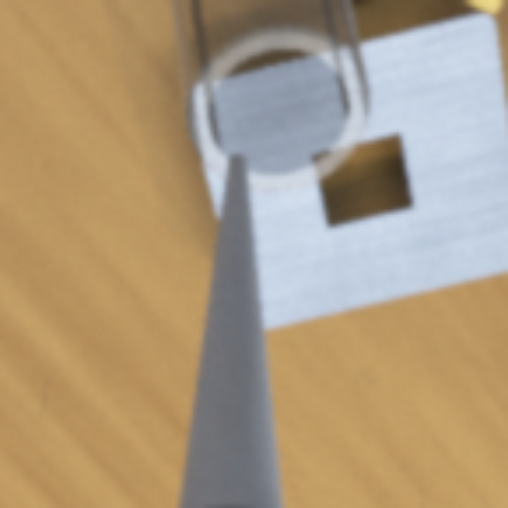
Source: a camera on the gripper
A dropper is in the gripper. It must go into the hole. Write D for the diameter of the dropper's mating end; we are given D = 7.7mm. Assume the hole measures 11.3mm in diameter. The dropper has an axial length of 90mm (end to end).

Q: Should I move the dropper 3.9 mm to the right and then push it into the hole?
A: Not yet. Tilt the dropper's back end 5° to the right and 7° further from the camera, pivoting on its tip. Then make that move, and guide it straight in.
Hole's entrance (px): (279, 113)
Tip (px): (237, 163)
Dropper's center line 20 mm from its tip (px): (234, 307)
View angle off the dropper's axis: 29°
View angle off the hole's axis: 35°
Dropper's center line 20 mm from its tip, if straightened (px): (263, 330)
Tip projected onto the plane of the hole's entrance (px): (229, 113)
